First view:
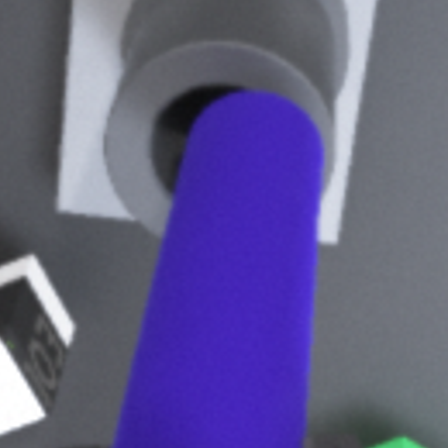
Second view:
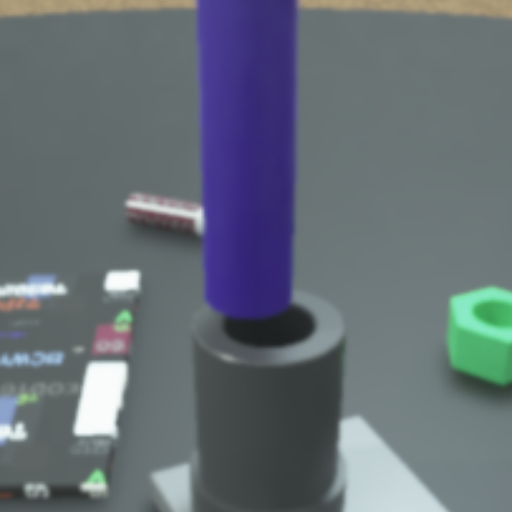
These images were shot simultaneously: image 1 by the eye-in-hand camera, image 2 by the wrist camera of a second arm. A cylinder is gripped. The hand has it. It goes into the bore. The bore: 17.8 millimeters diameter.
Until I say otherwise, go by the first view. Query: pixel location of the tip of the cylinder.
[255, 154]

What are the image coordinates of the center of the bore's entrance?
[219, 152]

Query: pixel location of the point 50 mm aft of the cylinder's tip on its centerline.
[220, 373]

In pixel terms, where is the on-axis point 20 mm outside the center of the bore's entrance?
[208, 224]

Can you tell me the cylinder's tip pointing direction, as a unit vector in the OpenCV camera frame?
[-0.09, -0.50, 0.86]

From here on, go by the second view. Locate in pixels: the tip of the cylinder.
[248, 295]

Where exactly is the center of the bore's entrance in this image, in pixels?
[269, 322]

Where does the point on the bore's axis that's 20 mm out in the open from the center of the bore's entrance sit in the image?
[268, 227]

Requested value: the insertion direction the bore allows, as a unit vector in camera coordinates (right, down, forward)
[0.06, 0.77, 0.64]

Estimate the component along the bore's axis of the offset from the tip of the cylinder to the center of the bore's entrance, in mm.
4.2 mm

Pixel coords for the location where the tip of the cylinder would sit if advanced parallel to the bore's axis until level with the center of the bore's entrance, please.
[248, 314]

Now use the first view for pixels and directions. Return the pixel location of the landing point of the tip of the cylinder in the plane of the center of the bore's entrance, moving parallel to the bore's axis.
[256, 140]

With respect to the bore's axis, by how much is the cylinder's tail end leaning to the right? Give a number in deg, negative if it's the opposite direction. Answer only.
-1

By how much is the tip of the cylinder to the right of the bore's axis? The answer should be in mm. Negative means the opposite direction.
4.5

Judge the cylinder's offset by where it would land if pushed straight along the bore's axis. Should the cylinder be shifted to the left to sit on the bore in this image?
Yes

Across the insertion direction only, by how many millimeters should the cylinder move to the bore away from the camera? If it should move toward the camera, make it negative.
+2.2 mm
